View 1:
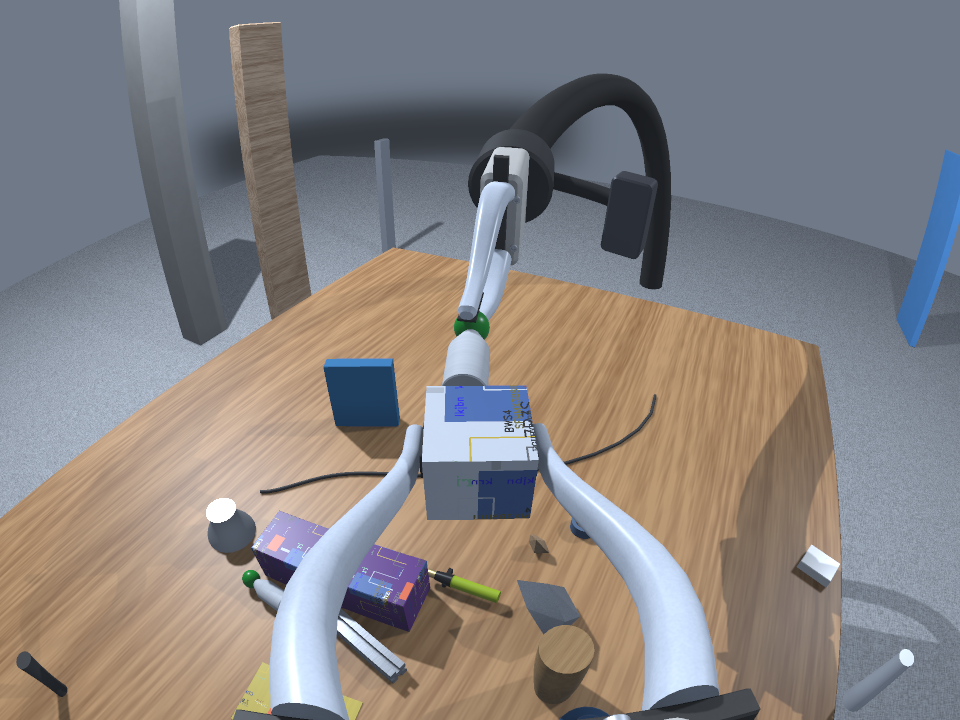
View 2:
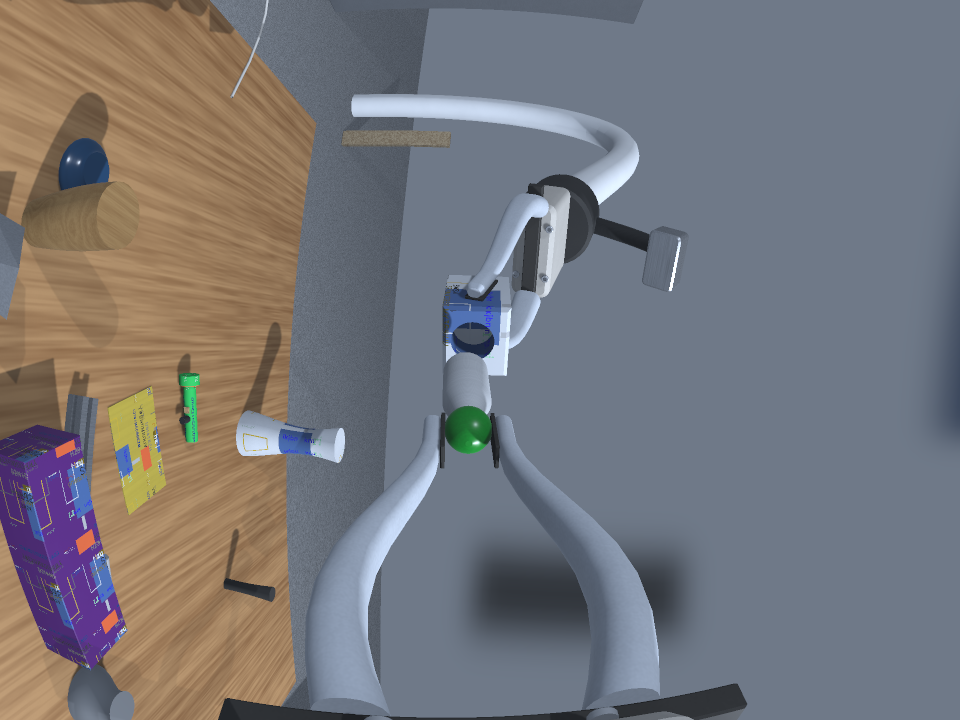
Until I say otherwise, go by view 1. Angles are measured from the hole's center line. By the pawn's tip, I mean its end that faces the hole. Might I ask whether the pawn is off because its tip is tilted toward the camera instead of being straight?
No

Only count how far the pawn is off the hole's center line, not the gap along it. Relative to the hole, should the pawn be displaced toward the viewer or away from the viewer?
Toward the viewer

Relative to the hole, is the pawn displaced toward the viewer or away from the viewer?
Away from the viewer

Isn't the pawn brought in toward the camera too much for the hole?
No

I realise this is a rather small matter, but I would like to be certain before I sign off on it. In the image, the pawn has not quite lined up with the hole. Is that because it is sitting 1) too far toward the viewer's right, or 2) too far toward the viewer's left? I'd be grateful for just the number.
2

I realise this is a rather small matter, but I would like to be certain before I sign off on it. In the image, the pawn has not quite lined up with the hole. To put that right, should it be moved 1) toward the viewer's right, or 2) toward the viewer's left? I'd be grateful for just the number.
1

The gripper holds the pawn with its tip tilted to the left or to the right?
The tip is tilted to the left.
